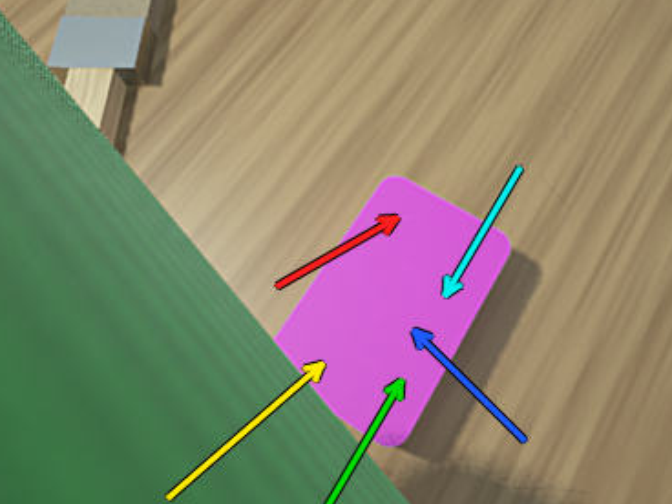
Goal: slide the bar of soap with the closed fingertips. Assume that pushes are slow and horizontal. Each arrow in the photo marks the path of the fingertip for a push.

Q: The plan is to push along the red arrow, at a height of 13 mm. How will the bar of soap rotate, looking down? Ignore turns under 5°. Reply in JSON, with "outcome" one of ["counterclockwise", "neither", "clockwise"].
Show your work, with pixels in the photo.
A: The push goes from (278, 285) to (395, 218).
In the photo, it goes mostly right.
The center of mass is at (392, 305).
The push's line passes above the center of mass.
Pushing right, above the center of mass, turns it clockwise.
Answer: {"outcome": "clockwise"}
